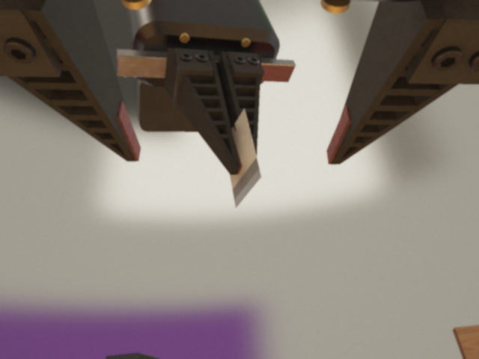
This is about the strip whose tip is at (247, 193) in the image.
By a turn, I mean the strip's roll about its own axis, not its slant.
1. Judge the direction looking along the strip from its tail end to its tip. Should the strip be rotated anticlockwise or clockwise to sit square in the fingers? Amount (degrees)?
12° clockwise
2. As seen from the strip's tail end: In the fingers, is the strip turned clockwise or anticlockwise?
anticlockwise
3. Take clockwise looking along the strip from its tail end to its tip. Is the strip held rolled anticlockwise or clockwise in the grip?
anticlockwise
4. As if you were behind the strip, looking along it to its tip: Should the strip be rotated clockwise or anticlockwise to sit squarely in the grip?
clockwise
